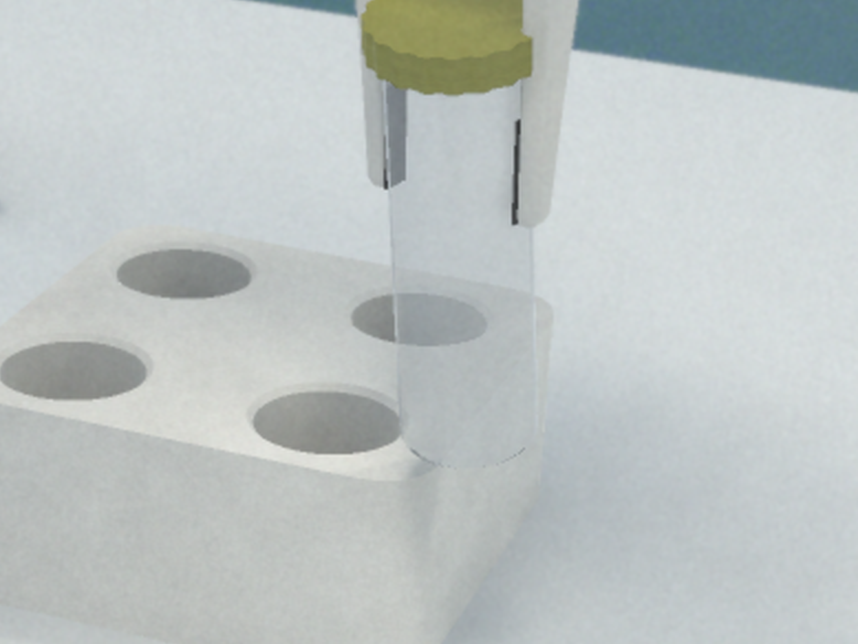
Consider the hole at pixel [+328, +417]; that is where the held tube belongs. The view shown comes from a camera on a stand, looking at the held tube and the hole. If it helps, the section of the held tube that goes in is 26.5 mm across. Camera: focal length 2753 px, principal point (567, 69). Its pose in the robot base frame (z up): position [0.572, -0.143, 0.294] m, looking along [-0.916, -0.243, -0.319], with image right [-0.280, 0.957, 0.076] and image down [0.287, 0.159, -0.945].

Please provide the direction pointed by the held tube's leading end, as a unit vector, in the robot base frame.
[-0.19, 0.03, -0.98]
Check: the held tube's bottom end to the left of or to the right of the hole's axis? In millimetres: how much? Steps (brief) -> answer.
Leading end at (469, 430), hole at (328, 417)
Gap along the axis ≈ 12.3 mm
Pushed straight in, it lands at (464, 488)
Its miss has a component of 140.9 px right
Scale that way ≈ 5.06 px/mm
Offset = 140.9 / 5.06 = 27.8 mm
Answer: Right, 27.8 mm
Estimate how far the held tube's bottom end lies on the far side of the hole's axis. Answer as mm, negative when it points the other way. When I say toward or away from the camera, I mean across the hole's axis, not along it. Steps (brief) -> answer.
Leading end at (469, 430), hole at (328, 417)
Gap along the axis ≈ 12.3 mm
Pushed straight in, it lands at (464, 488)
Its miss has a component of 63.0 px to the near side
Scale that way ≈ 2.3 px/mm
Offset = 63.0 / 2.3 = 27.4 mm
Answer: -27.4
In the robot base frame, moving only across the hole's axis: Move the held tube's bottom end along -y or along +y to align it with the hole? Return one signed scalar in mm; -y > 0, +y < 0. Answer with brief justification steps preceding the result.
Move right ≈ -27.9 mm, along [-0.31, 0.95, 0.00]
Move to the far side ≈ 27.4 mm, along [-0.95, -0.31, 0.00]
y: -27.9 × 0.95 + 27.4 × -0.31 = -35.0 mm
Answer: +35.0
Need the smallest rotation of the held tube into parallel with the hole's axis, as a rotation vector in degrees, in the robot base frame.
[-2, -11, 0]
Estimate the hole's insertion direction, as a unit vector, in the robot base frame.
[0.00, 0.00, -1.00]
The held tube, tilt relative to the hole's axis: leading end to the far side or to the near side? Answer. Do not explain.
Far side
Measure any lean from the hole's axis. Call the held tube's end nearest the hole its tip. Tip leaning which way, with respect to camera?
Away from the camera.
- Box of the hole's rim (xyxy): [253, 385, 402, 451]
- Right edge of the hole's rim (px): (402, 421)
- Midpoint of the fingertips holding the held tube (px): (457, 202)
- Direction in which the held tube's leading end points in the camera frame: [0.01, 0.88, 0.48]
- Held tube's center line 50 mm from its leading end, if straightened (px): (486, 188)
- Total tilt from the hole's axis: 11 deg
